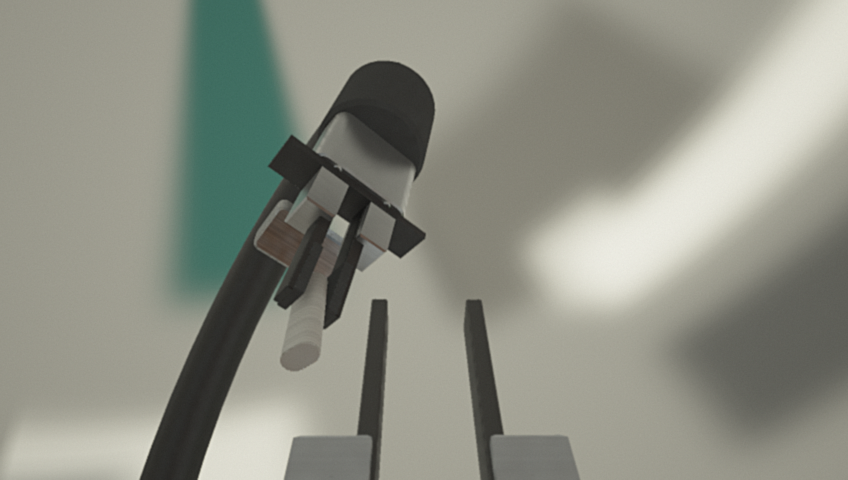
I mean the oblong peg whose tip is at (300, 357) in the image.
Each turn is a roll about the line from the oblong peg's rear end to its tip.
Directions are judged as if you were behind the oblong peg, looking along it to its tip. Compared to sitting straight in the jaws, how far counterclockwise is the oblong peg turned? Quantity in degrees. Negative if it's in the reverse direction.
19.8
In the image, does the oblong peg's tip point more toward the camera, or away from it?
Toward
